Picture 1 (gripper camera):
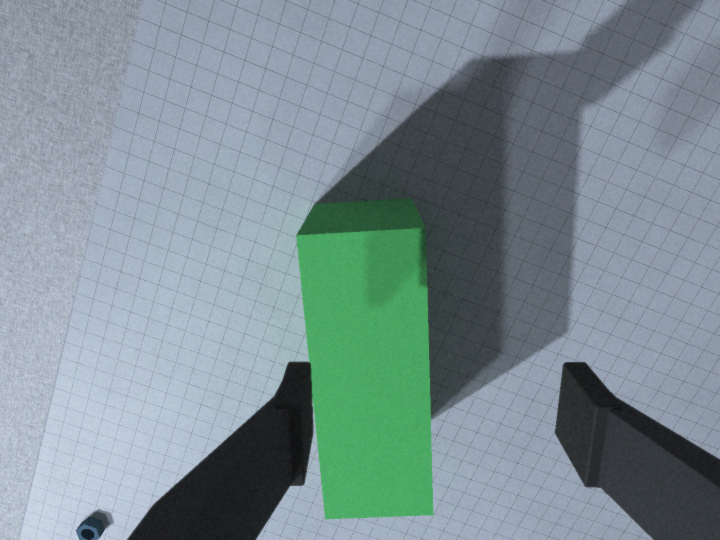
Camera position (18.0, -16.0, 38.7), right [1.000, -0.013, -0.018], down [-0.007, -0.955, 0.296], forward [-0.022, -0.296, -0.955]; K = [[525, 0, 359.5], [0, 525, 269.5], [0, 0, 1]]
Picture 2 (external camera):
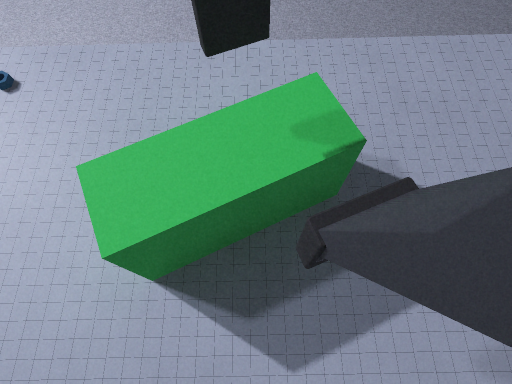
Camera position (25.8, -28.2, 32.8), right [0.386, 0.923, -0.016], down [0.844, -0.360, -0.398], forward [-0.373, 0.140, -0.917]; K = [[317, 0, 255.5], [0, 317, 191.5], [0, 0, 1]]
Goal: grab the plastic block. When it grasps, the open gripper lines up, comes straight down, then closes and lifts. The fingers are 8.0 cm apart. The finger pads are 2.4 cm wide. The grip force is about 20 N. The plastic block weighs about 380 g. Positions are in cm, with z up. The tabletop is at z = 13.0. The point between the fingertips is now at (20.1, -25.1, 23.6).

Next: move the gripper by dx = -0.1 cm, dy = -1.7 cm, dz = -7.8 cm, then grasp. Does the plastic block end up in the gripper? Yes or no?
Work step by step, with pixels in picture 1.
Open fingertips: (329, 344) and (496, 344)
Their height above the table: 2.8 cm
Way in: a finger hits the plastic block at (320, 356).
Answer: No
